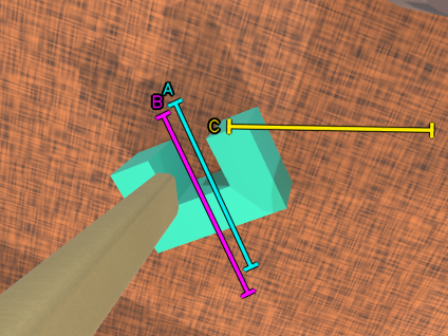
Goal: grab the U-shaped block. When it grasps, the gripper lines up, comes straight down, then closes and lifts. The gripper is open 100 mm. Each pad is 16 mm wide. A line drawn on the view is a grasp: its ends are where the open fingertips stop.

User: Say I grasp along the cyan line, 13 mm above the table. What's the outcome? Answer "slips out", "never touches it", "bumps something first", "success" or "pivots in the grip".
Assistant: success
